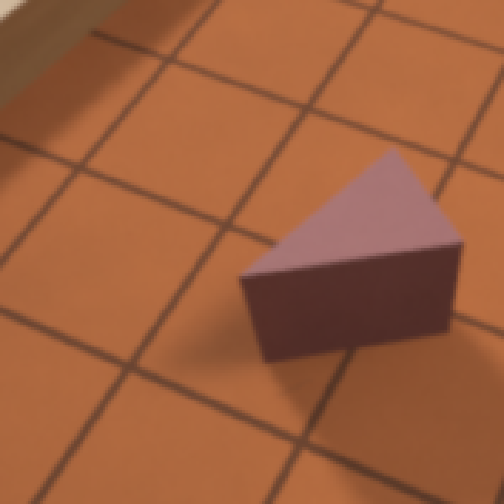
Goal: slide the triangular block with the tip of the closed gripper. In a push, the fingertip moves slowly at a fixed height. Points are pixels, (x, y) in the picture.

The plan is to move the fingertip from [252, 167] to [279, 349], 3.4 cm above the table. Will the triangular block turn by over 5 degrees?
Yes.
